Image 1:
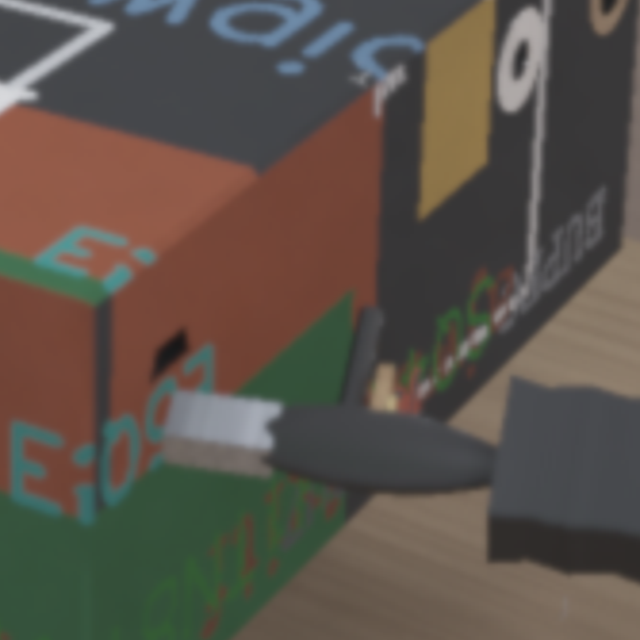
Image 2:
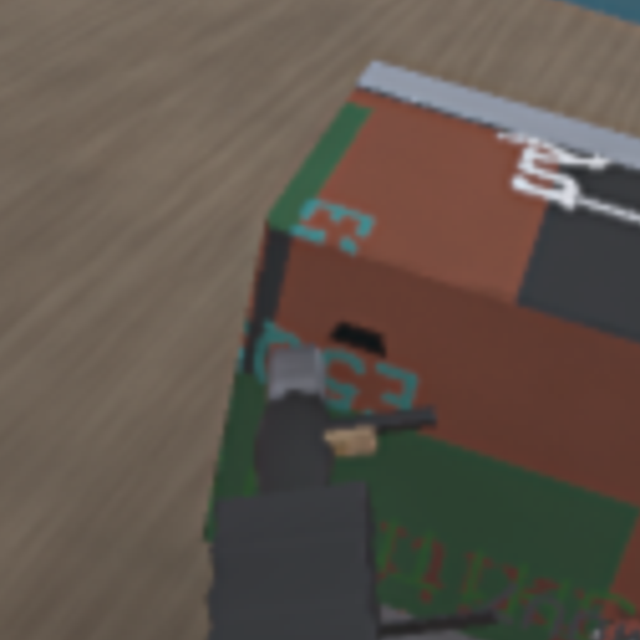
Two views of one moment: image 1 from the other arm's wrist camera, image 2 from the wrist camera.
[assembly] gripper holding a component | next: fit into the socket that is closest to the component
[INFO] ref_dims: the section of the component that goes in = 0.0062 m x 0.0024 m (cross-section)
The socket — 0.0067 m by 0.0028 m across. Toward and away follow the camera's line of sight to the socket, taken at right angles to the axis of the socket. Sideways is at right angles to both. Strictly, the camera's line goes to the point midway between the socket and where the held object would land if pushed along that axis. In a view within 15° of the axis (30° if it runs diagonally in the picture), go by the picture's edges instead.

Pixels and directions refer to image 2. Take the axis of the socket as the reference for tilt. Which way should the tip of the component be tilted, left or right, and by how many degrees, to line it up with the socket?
Right, 16 degrees
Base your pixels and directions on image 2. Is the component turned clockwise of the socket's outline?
No.
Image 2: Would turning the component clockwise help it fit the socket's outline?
Yes.
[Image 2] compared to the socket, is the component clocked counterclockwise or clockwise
counterclockwise
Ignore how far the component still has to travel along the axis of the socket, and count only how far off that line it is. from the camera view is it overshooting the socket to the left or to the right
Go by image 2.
to the left
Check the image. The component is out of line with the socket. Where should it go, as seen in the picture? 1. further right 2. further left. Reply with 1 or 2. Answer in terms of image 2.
1
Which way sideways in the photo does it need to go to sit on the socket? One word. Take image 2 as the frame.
right
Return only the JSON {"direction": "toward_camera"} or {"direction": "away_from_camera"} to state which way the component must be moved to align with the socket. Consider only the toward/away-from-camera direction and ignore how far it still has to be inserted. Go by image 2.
{"direction": "toward_camera"}
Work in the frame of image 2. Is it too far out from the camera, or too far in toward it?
Too far out from the camera, 3.6 mm.
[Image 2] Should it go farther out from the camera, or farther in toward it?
Farther in toward the camera, 3.6 mm.
